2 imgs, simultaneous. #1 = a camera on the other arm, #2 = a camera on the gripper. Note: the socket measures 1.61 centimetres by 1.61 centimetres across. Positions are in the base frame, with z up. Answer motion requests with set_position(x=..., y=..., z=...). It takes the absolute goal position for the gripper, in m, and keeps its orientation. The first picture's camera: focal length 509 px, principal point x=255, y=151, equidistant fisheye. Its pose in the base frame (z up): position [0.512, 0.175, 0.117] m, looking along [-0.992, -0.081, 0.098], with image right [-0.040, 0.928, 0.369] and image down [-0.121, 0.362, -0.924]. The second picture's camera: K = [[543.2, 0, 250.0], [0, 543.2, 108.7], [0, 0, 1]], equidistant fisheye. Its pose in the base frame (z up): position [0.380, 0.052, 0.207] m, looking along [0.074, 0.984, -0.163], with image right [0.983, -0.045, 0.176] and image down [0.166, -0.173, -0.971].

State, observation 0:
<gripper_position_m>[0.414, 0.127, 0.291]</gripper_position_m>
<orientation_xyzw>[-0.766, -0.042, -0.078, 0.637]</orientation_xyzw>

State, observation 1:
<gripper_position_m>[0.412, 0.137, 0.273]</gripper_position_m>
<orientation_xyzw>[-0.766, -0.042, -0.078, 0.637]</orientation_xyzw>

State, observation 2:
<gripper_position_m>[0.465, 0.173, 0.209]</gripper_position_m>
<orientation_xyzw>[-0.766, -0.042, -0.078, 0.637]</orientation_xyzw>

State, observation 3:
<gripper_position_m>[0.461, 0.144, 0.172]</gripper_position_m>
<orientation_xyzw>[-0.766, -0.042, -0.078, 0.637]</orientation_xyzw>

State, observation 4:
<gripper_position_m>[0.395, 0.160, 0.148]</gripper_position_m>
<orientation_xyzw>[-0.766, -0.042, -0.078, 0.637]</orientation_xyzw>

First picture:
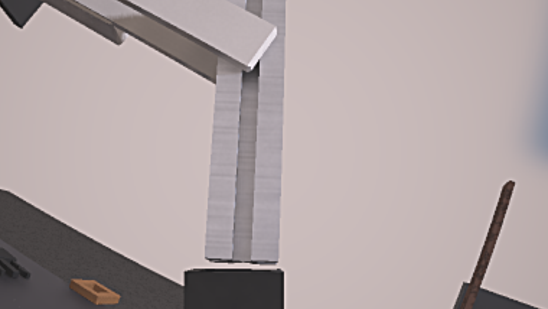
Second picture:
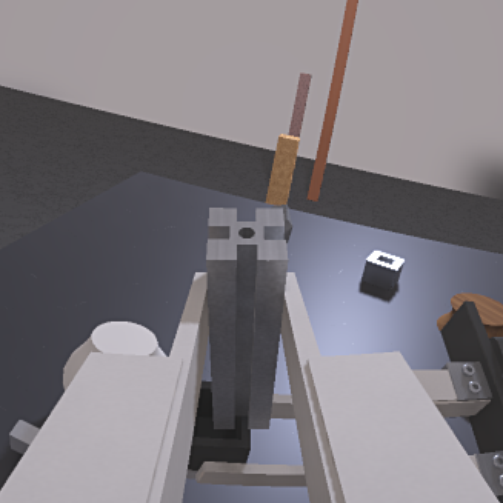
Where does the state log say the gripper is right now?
[0.395, 0.160, 0.148]
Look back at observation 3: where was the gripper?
[0.461, 0.144, 0.172]
